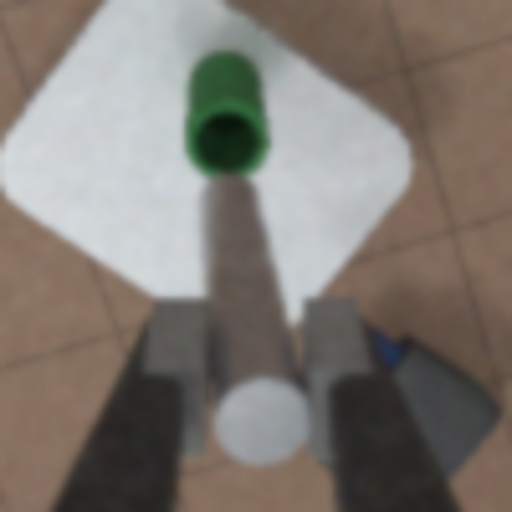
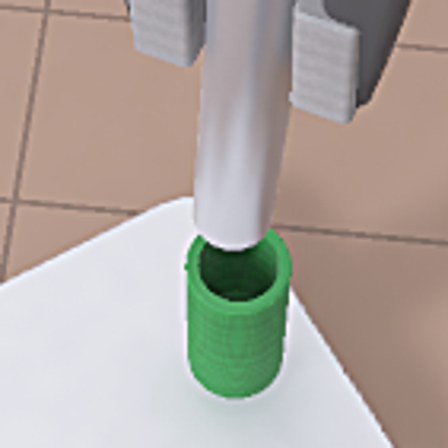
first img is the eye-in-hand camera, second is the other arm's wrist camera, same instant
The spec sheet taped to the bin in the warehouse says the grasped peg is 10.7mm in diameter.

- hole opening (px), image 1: (227, 142)
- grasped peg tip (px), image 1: (229, 204)
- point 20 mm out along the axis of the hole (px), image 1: (229, 185)
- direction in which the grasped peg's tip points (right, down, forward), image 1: [-0.09, -0.23, 0.97]
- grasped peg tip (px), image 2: (232, 212)
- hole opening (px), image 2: (238, 264)
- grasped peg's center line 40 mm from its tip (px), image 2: (252, 53)
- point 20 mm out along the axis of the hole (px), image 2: (241, 199)
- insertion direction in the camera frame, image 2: [-0.04, 0.37, 0.93]
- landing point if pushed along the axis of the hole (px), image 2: (230, 281)
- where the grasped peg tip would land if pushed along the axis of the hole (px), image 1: (227, 157)
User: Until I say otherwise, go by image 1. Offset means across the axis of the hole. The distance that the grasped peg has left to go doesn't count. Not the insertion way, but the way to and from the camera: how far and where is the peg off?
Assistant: 2.9 mm too far from the camera
